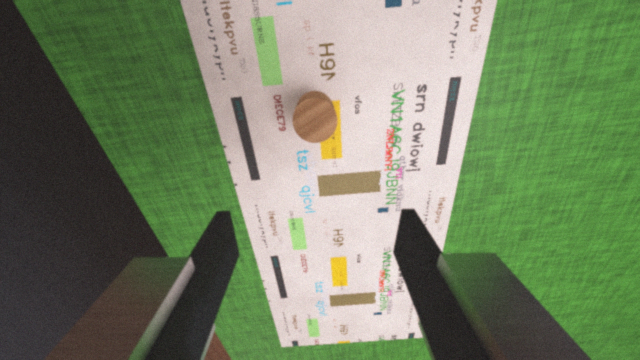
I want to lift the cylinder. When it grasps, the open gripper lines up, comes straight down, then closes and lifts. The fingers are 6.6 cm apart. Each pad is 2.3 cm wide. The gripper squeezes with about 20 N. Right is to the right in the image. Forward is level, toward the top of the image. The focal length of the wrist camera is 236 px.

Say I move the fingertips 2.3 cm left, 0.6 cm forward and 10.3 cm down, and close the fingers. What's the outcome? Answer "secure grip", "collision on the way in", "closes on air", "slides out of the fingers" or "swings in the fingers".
collision on the way in

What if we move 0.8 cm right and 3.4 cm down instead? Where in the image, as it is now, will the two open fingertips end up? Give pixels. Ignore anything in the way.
[268, 190] and [391, 189]

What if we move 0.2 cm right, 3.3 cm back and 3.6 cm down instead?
[265, 237] and [373, 235]
